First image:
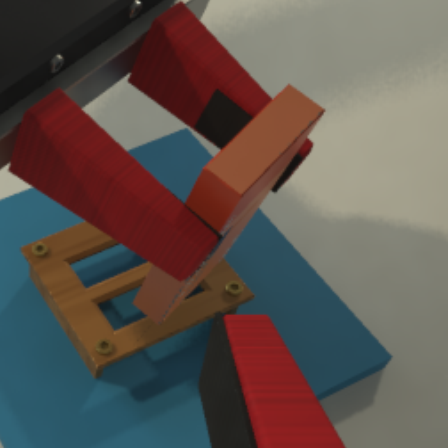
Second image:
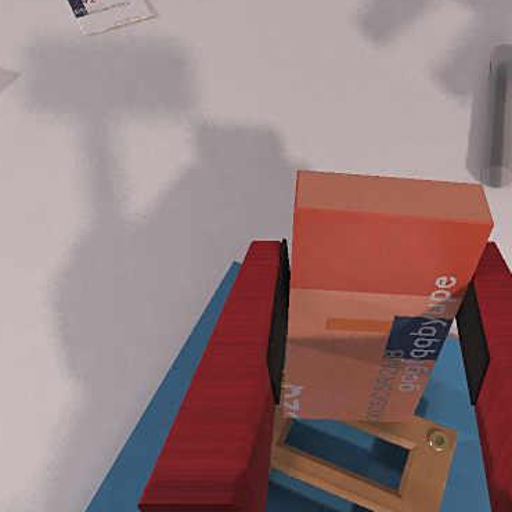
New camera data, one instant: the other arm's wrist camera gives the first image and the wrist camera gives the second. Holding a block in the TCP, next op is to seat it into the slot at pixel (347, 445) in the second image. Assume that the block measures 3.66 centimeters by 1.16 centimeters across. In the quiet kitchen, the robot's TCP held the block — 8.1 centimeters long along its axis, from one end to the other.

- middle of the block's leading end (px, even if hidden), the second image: (346, 402)
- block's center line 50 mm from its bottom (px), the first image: (226, 203)
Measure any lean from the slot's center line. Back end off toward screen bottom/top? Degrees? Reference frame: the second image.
Toward screen top, 11°
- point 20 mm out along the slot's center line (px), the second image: (349, 428)
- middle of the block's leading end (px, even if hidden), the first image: (179, 279)
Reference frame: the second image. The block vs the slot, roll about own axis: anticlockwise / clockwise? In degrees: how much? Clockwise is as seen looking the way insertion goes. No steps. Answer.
anticlockwise, 21 degrees
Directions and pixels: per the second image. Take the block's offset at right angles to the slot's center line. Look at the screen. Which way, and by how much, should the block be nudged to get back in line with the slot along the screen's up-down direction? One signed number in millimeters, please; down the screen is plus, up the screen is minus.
+8.5 mm
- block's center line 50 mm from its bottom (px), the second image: (370, 297)
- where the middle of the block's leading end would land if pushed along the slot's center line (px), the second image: (344, 417)
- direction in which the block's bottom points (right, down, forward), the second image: [-0.11, 0.70, 0.70]
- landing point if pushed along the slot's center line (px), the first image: (171, 307)
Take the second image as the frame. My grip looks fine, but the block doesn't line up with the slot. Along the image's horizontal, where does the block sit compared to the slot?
To the left of it.
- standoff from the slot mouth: 16.6 mm
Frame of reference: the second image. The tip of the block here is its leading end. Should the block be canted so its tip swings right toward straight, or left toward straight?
Right
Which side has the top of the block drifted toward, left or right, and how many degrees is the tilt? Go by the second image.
Right, 4°
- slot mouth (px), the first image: (151, 295)
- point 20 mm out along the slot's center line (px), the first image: (158, 261)
